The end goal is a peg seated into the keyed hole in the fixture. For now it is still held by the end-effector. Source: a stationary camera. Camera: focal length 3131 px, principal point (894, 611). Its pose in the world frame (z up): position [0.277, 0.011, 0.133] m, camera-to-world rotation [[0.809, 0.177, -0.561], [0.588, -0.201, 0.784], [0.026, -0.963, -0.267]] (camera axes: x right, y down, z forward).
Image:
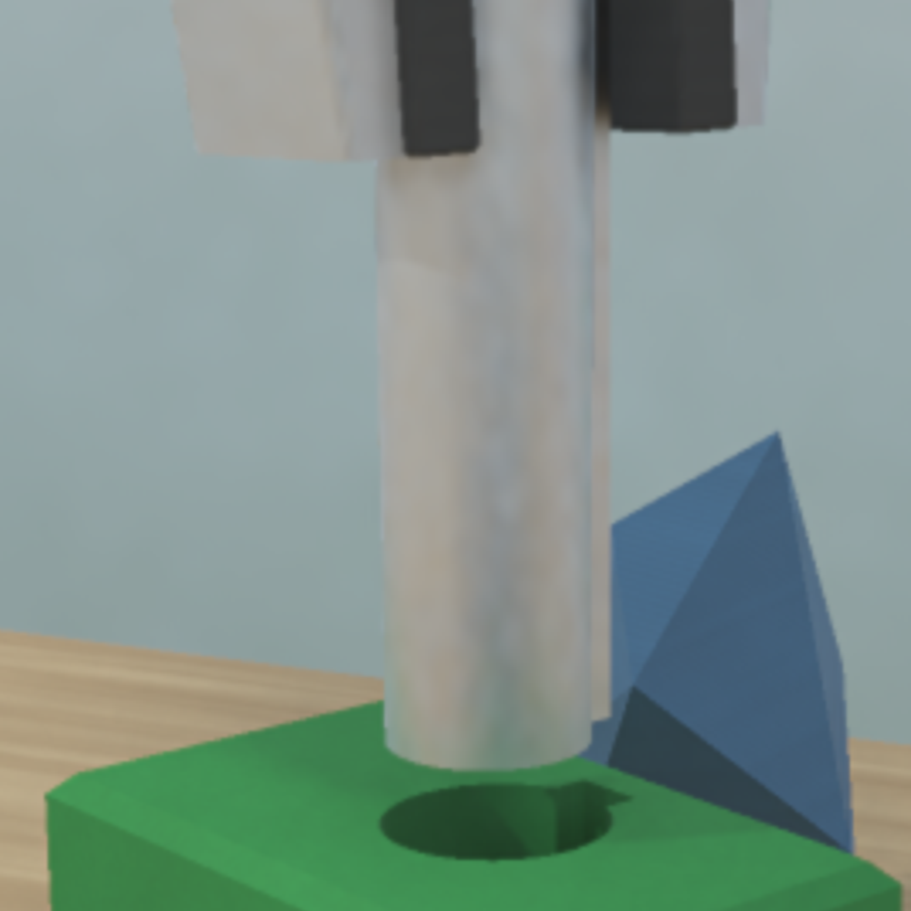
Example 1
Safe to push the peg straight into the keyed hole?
Yes. It's lined up and straight, so push it straight in.

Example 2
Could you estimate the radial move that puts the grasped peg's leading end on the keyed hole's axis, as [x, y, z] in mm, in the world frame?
[0.9, -0.2, 0.0]

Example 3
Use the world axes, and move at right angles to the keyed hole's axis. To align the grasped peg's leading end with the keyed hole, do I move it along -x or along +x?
+x

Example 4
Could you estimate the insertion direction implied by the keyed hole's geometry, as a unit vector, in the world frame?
[0.00, 0.00, -1.00]

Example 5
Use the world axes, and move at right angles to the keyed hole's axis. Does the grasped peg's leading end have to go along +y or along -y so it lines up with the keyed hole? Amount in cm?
0.02 cm -y

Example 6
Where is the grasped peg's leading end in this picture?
(489, 738)

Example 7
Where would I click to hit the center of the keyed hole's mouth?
(496, 820)

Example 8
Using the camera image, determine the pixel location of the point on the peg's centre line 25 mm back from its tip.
(486, 431)

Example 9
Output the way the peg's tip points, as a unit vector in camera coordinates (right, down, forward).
[-0.03, 0.96, 0.27]

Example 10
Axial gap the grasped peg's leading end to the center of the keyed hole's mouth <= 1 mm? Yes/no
No

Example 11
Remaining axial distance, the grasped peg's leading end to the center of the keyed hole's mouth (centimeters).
0.67 cm

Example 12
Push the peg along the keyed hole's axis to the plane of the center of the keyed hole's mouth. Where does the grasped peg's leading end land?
(489, 817)

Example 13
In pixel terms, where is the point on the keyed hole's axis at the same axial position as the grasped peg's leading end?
(496, 740)

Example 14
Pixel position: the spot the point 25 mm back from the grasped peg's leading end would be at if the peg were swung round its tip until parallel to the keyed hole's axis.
(486, 431)
